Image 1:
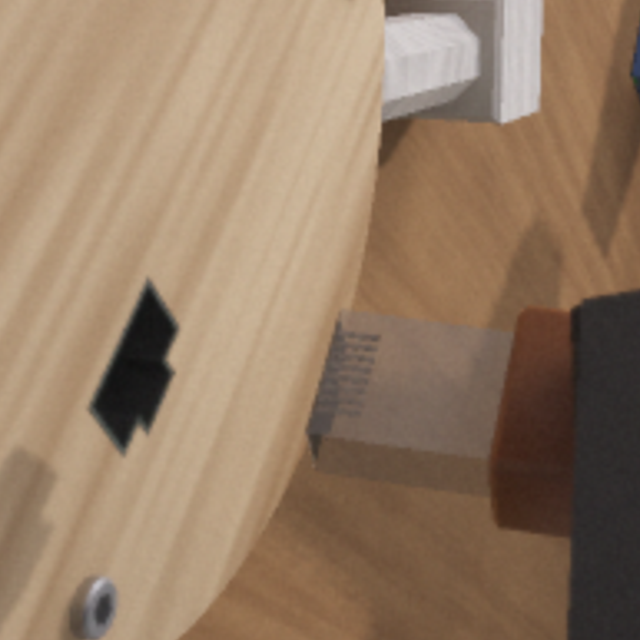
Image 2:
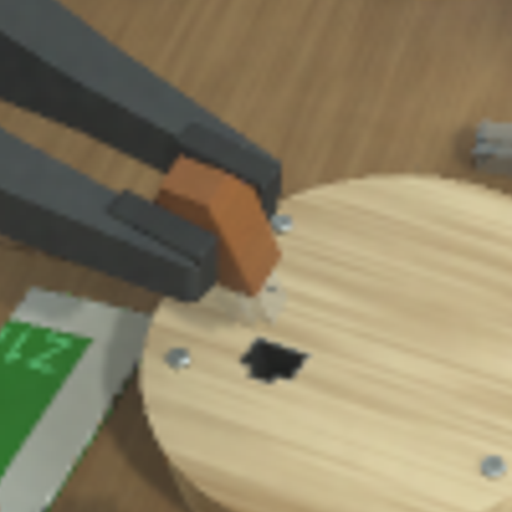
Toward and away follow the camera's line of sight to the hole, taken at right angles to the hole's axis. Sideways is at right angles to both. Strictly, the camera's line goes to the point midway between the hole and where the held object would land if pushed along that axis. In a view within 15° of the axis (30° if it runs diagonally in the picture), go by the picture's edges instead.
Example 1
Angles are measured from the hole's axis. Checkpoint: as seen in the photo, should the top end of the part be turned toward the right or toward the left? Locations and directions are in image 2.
right

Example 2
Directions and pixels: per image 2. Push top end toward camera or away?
away

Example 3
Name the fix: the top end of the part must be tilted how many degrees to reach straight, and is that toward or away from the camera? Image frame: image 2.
10 degrees away from the camera

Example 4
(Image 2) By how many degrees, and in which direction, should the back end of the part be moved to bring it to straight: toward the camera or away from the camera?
10°, away from the camera
